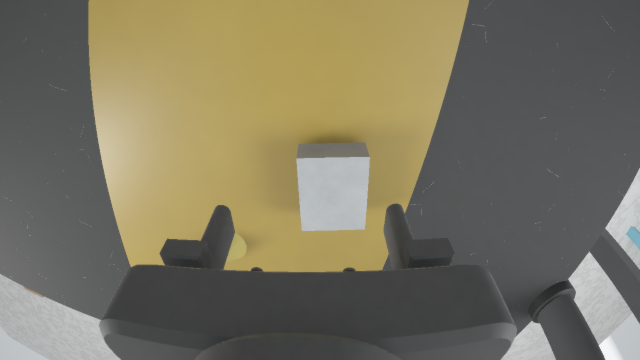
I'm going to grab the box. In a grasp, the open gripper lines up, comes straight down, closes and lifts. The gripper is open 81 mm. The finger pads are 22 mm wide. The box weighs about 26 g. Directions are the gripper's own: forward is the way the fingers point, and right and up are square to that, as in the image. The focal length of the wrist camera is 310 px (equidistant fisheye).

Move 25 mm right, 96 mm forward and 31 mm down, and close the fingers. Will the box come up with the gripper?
Yes.

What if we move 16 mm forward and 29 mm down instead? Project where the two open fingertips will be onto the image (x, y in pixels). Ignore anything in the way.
(246, 239) and (374, 239)

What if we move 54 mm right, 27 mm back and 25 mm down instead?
(334, 290) and (478, 280)
